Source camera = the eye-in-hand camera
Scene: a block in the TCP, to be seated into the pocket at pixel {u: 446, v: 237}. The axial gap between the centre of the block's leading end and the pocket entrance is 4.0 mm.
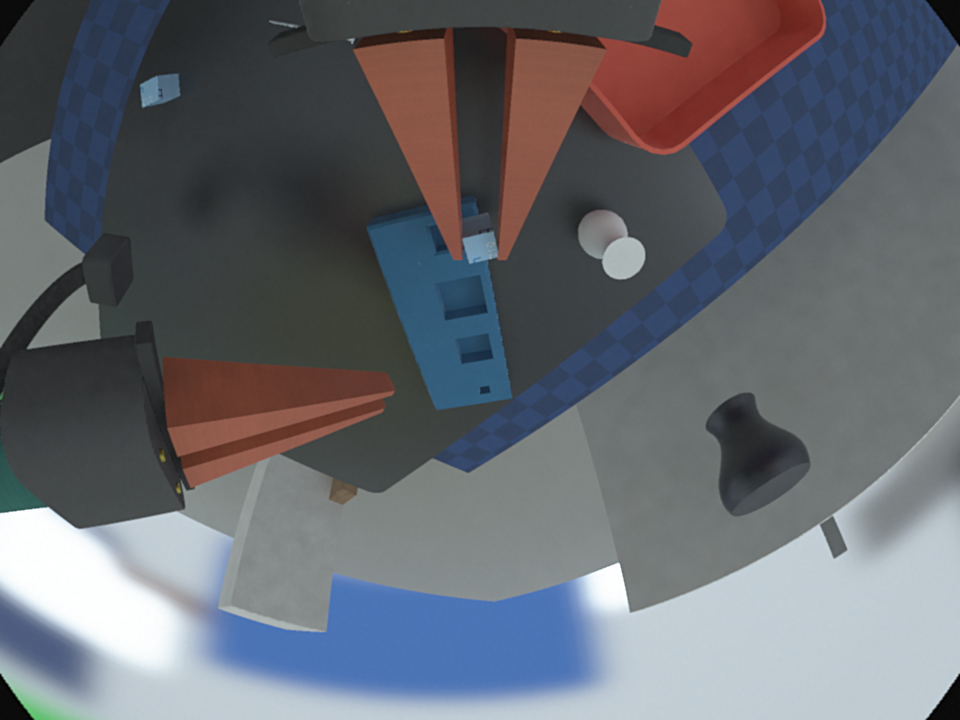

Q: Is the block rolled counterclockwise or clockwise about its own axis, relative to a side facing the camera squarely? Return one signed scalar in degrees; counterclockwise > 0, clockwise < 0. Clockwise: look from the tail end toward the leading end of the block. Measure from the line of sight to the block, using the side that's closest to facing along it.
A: 3
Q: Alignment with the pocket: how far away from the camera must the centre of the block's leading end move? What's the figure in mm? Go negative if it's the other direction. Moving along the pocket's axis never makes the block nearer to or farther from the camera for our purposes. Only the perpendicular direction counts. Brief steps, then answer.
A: Leading end at (477, 227), pocket at (446, 237)
Gap along the axis ≈ 4.0 mm
Pushed straight in, it lands at (476, 225)
Its miss has a component of 11.3 px towards the camera
Scale that way ≈ 1.72 px/mm
Offset = 11.3 / 1.72 = 6.6 mm
Final answer: 6.6
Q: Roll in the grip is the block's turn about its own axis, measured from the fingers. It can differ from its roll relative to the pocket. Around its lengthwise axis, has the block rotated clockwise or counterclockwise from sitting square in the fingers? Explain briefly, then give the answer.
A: Across its leading end, its midline runs from (463, 231) to (491, 224)
Square in the fingers, that would run from (462, 228) to (491, 227)
So it's rolled about 12° counterclockwise
Final answer: counterclockwise
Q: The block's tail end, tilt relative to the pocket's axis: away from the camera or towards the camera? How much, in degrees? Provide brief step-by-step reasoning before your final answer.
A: Leading end at (477, 227)
20 mm back along its center line: (481, 247)
If it were straight, that would be at (479, 242)
The difference has a component of 5.7 px away from the camera
At about 1.91 px/mm, that's 5.7 / 1.91 = 3.0 mm
Its tail end leans asin(3.0 / 20) = 9° that way, so its leading end points towards the camera
Final answer: away, 9°
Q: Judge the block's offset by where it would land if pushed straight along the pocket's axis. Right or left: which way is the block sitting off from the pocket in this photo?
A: right
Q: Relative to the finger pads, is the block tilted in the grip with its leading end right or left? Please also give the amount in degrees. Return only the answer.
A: left, 6°
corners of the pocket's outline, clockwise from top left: (428, 227), (458, 220), (464, 247), (435, 253)
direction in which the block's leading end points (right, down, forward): [-0.10, -0.76, 0.64]
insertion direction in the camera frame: [-0.05, -0.66, 0.75]
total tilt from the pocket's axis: 9°
